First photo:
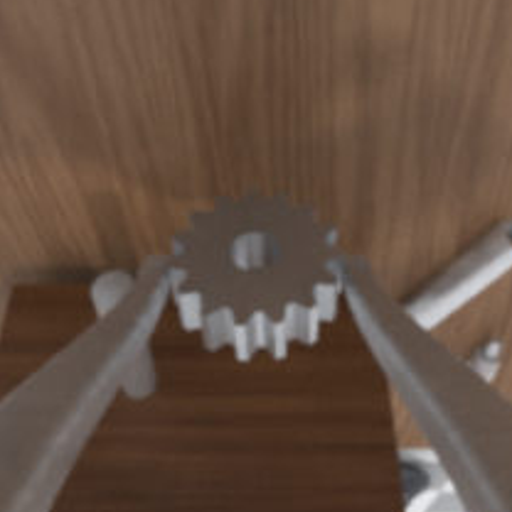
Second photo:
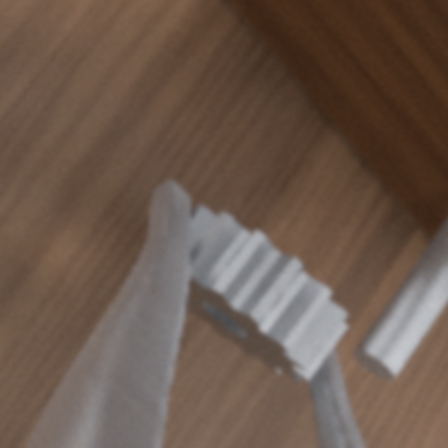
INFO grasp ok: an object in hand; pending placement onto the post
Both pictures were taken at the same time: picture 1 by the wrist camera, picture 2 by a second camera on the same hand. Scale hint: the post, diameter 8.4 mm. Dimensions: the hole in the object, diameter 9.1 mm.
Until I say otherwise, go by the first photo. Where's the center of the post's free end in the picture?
[113, 288]
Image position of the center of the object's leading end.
[257, 286]
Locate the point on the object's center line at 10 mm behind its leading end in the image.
[255, 254]
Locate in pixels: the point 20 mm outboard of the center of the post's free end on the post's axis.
[96, 229]
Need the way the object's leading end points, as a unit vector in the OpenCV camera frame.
[0.04, 0.75, 0.66]
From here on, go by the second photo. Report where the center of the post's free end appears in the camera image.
[373, 365]
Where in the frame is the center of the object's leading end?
[265, 269]
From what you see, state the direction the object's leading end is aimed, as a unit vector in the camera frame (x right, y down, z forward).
[0.61, -0.77, 0.16]
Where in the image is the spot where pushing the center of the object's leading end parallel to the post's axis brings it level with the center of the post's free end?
[274, 257]
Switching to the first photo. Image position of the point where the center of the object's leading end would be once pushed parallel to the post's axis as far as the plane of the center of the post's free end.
[257, 293]
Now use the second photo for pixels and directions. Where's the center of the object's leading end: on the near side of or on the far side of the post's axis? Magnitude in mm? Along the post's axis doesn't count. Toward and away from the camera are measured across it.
16 mm to the near side
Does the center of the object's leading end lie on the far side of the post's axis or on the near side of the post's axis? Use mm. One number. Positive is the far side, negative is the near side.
-16
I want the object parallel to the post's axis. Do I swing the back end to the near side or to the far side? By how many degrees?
5° to the near side
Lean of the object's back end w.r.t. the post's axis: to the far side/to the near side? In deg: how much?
5° to the far side
